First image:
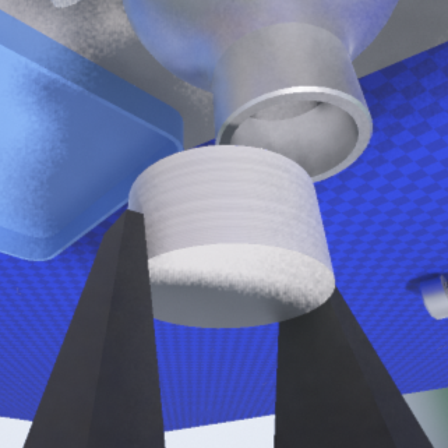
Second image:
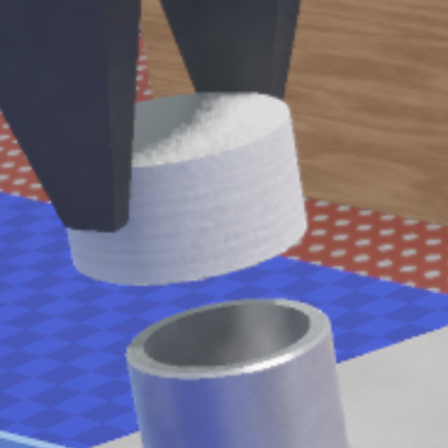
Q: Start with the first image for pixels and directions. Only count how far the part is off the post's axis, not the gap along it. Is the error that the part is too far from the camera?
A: Yes
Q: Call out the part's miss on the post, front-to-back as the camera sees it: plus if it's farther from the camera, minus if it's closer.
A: +2.3 mm
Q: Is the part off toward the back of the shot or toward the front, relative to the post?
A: Toward the back
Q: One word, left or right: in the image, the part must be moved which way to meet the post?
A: right
